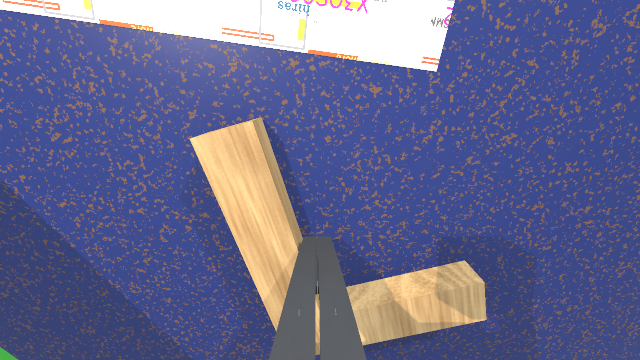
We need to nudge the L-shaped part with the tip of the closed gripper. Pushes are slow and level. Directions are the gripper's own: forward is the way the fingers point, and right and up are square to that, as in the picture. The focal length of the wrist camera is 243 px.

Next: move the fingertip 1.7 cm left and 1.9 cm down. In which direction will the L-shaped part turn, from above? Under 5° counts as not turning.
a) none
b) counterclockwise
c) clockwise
b

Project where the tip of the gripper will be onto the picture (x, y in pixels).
[285, 270]
